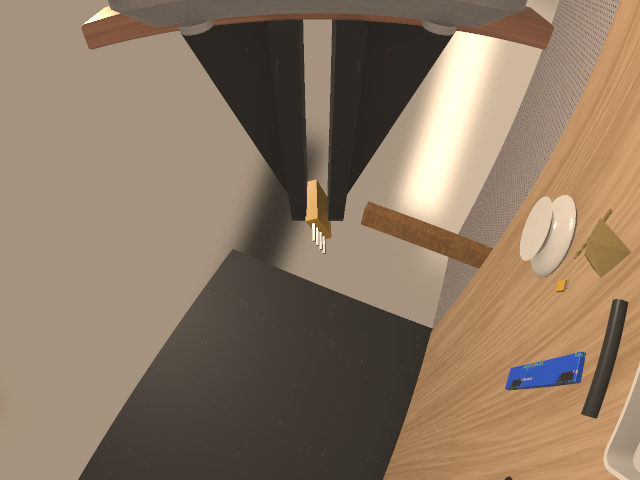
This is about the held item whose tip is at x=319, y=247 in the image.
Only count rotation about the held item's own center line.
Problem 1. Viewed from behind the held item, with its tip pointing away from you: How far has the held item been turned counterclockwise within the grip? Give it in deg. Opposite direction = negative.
-22

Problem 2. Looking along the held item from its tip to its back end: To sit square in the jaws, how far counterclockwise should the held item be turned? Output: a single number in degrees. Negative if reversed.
-22

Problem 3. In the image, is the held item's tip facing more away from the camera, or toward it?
toward

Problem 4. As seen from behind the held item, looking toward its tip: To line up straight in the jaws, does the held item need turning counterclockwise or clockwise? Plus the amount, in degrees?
22 degrees counterclockwise
